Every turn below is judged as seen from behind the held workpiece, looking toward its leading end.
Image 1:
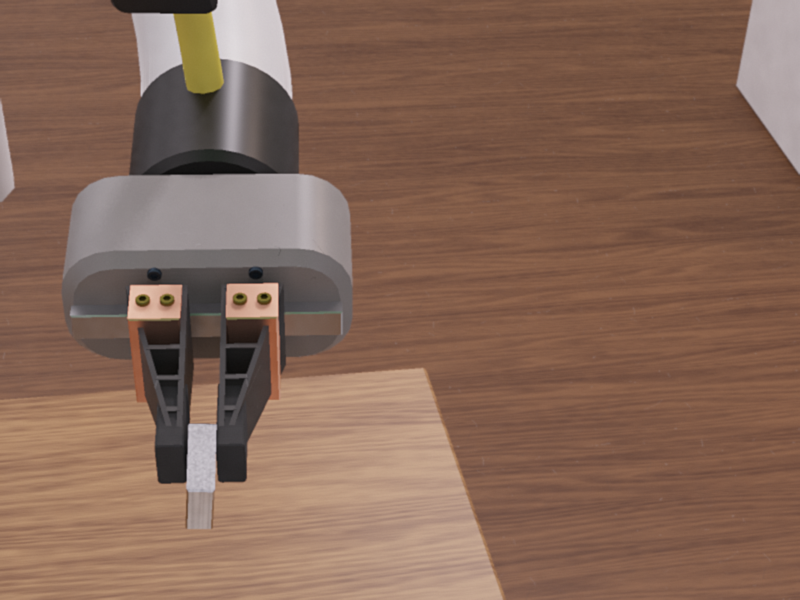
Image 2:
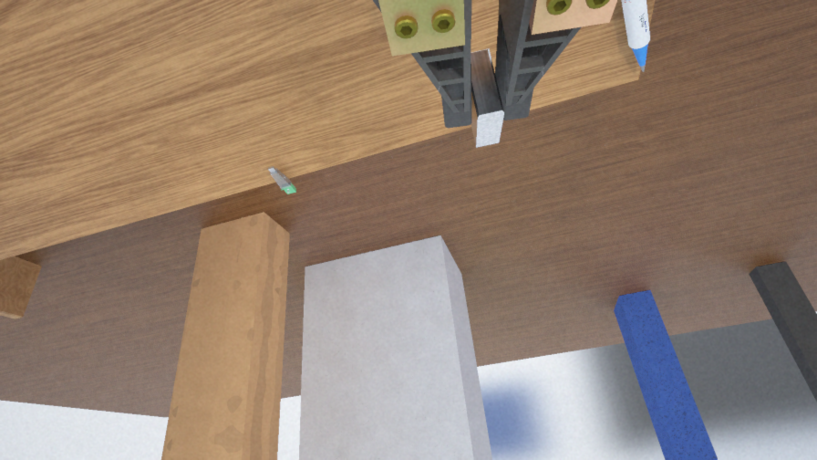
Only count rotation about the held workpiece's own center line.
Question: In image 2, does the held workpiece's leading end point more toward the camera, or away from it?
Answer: Away
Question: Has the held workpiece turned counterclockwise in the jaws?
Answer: Yes
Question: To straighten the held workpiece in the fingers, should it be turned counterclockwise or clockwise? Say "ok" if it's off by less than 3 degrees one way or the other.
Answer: Clockwise
